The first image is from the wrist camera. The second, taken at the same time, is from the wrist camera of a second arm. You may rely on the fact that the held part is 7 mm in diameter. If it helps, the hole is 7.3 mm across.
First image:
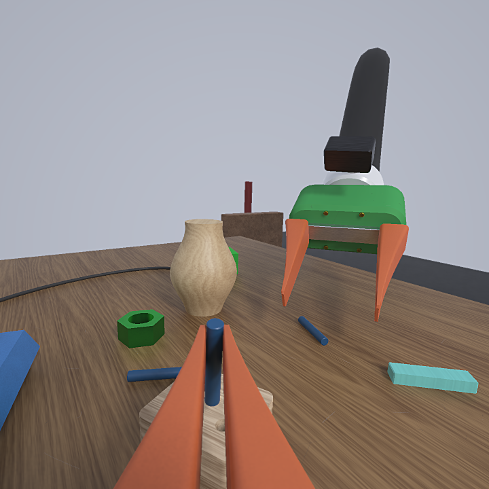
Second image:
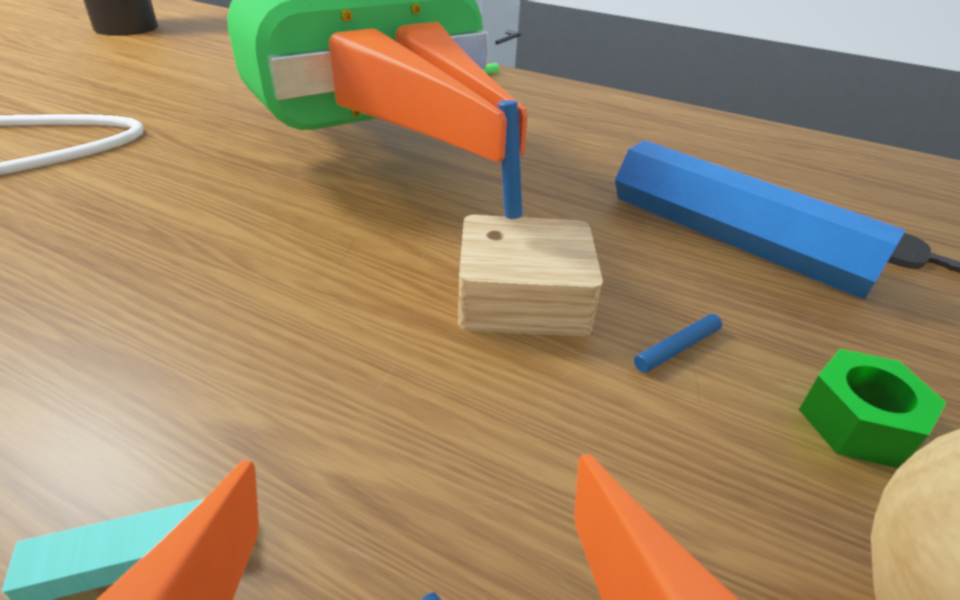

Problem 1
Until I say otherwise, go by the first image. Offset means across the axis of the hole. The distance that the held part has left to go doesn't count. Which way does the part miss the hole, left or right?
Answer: left

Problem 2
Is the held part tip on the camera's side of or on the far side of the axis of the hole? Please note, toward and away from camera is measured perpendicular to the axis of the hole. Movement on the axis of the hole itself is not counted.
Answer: Far side

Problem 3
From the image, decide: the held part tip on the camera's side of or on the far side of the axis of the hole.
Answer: Far side

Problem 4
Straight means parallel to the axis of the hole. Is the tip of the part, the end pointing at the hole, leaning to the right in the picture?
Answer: No

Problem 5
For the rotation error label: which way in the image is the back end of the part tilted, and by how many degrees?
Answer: Right, 1.6°

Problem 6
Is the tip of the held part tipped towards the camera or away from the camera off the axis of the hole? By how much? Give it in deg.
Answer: Away, 10.8 degrees

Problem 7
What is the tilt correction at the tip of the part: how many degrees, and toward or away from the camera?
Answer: 10.8° toward the camera
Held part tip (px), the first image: (212, 400)
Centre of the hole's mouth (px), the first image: (223, 425)
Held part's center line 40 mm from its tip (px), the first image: (215, 328)
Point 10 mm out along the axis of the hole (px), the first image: (223, 405)
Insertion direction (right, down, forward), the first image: [-0.03, 0.98, 0.21]
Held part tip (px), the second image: (513, 216)
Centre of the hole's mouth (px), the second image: (495, 235)
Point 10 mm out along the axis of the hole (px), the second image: (496, 213)
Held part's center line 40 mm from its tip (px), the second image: (508, 109)
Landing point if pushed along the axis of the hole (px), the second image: (511, 237)
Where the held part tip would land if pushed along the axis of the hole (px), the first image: (212, 418)

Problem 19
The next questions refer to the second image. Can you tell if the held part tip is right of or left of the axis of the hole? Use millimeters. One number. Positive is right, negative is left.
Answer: 6.4
